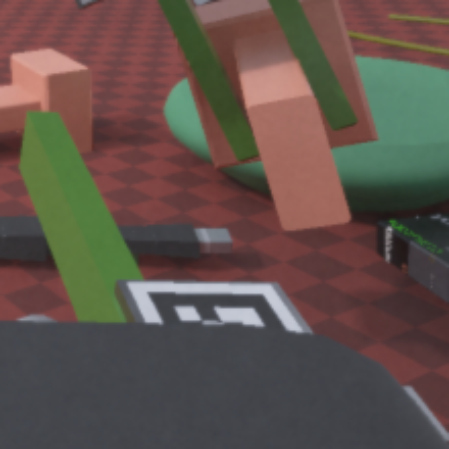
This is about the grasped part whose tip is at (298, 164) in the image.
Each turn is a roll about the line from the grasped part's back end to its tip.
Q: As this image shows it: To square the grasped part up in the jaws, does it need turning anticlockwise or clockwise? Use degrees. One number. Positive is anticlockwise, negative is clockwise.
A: 9
